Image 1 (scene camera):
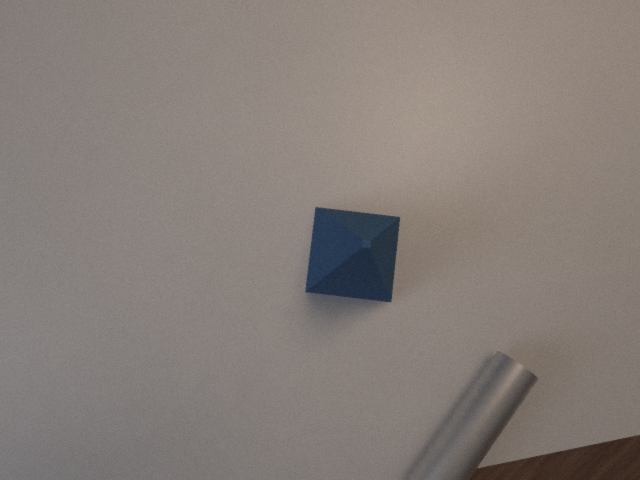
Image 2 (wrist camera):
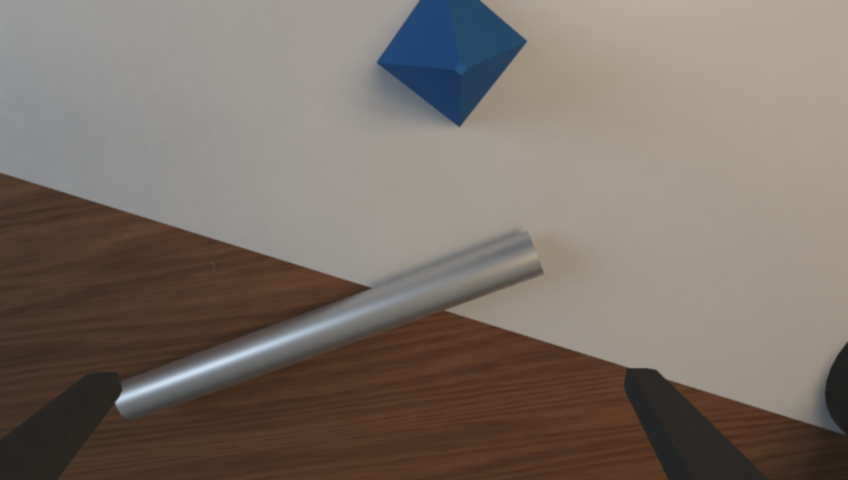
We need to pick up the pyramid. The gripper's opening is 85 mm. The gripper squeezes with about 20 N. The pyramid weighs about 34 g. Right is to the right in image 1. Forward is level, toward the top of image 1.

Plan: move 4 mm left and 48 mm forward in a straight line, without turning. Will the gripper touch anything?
No
